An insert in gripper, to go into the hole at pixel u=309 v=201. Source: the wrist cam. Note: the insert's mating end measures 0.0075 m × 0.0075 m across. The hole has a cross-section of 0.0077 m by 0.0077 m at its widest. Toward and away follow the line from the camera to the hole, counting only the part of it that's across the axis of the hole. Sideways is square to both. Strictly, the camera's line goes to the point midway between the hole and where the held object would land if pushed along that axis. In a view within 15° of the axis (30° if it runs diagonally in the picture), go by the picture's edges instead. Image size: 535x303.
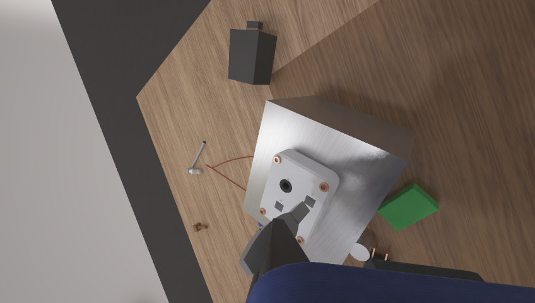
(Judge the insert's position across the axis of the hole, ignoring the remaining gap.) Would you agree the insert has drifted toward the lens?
Yes
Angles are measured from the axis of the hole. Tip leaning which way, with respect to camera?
Away from the camera.
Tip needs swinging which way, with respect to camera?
Toward the camera.
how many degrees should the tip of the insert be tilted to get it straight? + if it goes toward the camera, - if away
+3°
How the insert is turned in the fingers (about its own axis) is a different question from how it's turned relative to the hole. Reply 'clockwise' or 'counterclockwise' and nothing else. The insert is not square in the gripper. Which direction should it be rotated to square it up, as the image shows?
counterclockwise
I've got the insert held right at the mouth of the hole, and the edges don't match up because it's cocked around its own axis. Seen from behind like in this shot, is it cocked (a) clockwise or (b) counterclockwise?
a
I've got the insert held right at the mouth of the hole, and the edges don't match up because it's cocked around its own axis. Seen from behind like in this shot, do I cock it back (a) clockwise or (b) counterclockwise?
b
